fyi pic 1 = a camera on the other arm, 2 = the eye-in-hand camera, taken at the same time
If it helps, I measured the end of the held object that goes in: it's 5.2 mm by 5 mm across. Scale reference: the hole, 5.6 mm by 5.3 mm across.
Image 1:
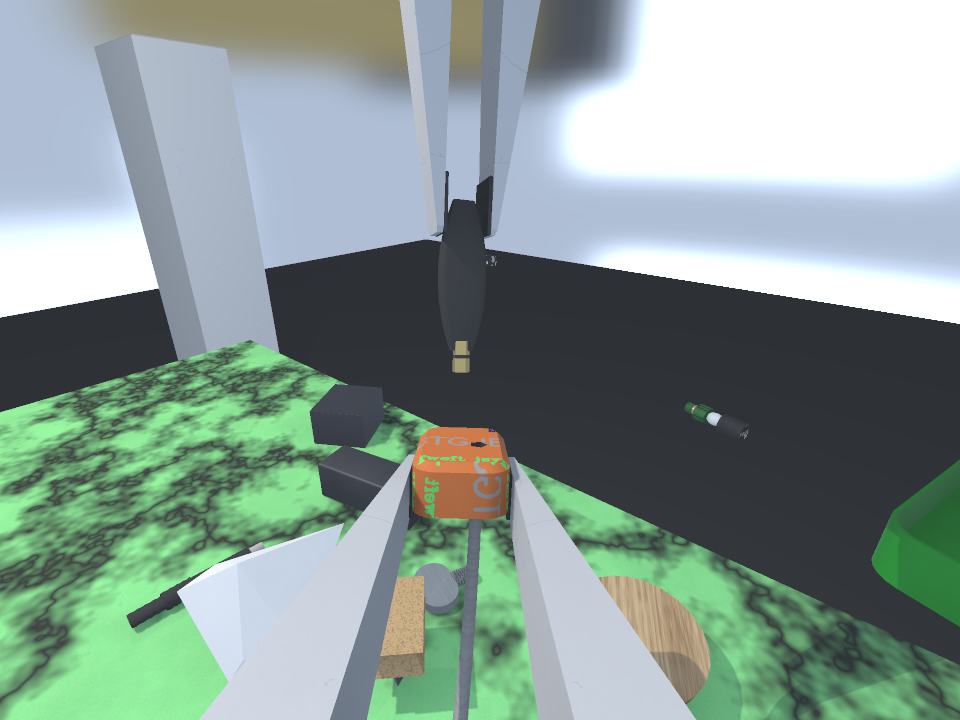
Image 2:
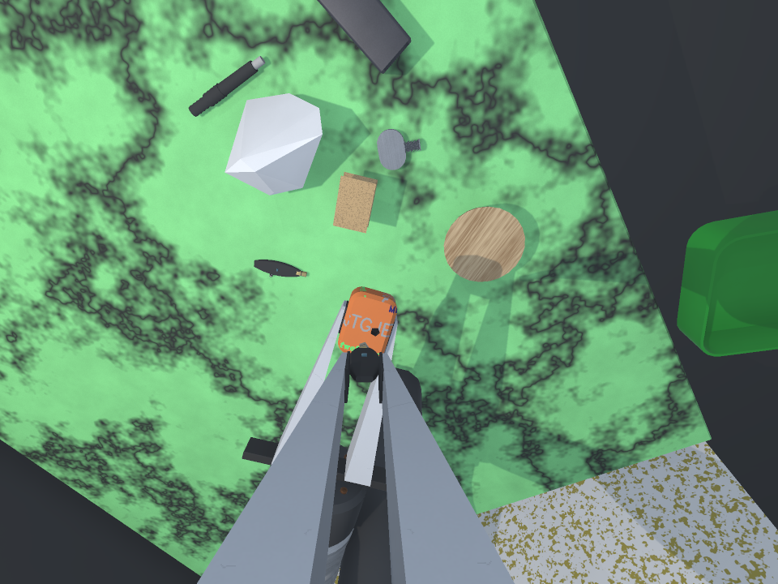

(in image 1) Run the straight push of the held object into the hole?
No. Swing the held object's rear end 7 deg closer to the camera, pivoting on its tip. Twist it 15 deg clockwise, as seen from its rear end. Shift the held object 6.3 mm right and 1.9 mm farther from the camera. Then push it straight in.
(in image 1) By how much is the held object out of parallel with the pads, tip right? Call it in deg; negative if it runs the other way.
-1
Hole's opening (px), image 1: (478, 444)
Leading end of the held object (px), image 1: (460, 372)
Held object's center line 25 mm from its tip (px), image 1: (462, 291)
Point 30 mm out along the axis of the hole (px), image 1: (481, 351)
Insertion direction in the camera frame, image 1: [-0.04, 0.99, 0.14]
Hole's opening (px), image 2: (375, 331)
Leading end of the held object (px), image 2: (363, 346)
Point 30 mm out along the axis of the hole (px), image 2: (376, 351)
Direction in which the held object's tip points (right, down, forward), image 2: [-0.07, -0.11, 0.99]
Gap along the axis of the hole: 23.6 mm
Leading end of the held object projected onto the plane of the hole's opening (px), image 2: (364, 331)
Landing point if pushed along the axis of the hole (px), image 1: (458, 445)
